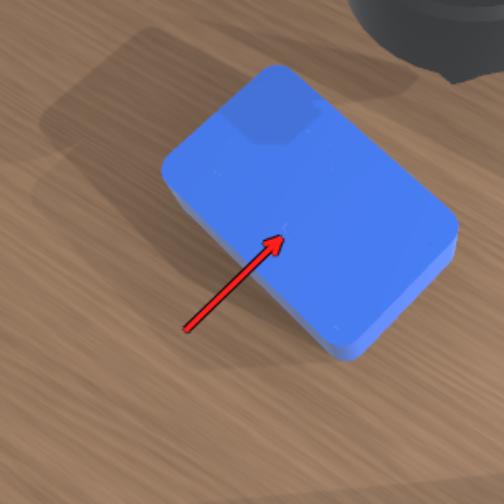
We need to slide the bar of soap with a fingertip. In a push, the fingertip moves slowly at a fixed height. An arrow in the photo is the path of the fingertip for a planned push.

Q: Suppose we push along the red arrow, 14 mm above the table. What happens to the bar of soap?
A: It slides along with almost no turn.
